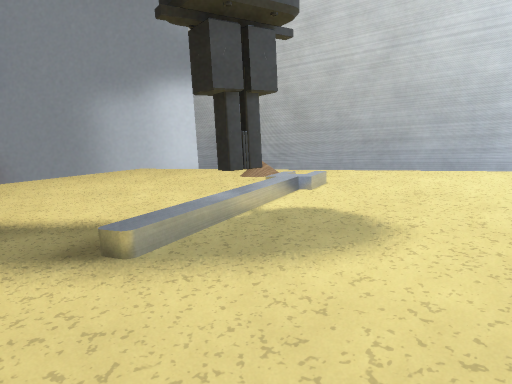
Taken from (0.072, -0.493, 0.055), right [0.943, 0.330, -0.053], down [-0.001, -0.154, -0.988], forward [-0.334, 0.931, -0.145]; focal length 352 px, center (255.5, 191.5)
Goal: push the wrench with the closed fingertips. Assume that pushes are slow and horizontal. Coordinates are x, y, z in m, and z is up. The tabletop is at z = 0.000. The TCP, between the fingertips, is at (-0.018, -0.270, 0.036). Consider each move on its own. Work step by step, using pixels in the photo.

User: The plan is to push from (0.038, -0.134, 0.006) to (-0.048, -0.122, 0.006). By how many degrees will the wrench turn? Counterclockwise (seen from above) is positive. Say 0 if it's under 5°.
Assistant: Center of mass: (255, 193)
Path: (345, 184) to (267, 184)
Looking along the push, its line passes 0.075 m right of the center of mass.
Pushing on the right turns it counterclockwise.
Answer: 19

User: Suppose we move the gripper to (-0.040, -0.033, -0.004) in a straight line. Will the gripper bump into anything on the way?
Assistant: Path of the gripper's tip: (240, 169) to (292, 182)
Height above the table: 0.036 m to -0.004 m
After 0.130 m, a finger hits the wrench at (282, 176).
Answer: Yes
